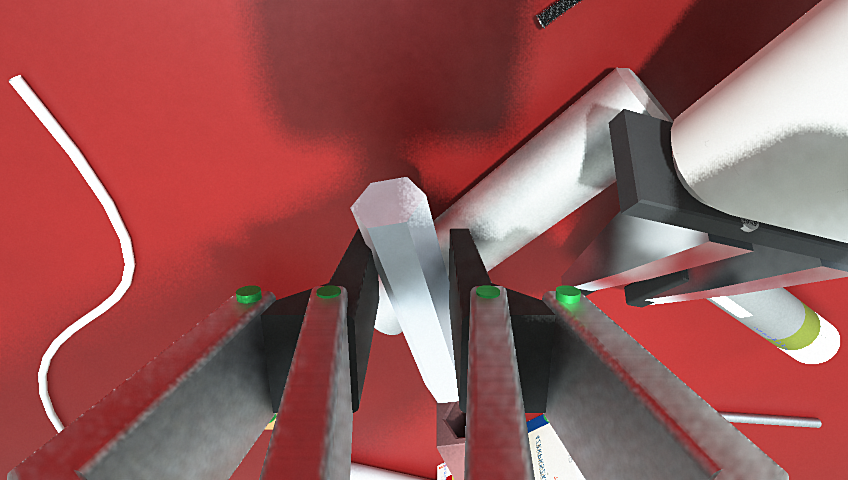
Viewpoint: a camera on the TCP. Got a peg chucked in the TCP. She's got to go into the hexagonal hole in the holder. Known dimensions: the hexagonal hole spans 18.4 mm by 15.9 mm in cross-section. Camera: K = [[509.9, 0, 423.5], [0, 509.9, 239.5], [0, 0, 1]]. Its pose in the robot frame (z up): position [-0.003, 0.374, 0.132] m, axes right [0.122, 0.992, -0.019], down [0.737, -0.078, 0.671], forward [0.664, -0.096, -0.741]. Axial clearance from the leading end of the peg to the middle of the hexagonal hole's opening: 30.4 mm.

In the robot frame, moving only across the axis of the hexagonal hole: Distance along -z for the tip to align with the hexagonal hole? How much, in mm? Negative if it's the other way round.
3
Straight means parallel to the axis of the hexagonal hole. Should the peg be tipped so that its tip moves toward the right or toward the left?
Its tip should move toward the right.
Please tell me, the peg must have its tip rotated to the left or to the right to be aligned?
To the right.
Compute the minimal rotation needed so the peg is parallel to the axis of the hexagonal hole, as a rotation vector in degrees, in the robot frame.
[1, -4, 4]
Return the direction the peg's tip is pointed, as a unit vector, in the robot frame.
[0.99, 0.08, -0.08]
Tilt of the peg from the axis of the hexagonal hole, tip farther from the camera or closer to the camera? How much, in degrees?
farther, 6 degrees
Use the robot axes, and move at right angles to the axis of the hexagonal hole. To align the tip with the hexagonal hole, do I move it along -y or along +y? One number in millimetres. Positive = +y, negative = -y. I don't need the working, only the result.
0
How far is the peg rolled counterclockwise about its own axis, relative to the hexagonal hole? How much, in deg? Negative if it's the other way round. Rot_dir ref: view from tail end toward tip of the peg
1
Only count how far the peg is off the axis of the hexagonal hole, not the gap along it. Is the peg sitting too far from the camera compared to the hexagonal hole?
No
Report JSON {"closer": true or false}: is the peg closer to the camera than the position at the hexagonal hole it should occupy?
{"closer": true}
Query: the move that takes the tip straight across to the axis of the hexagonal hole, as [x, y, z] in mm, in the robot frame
[0.0, -0.1, -3.0]
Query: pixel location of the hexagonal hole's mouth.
[467, 415]
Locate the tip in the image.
[450, 381]
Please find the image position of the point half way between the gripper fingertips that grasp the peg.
[413, 265]
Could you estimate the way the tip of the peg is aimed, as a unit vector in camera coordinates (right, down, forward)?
[0.20, 0.67, 0.71]
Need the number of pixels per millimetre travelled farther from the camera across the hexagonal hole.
2.3
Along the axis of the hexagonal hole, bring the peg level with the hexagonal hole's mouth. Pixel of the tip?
[468, 422]
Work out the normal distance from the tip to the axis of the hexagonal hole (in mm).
3 mm
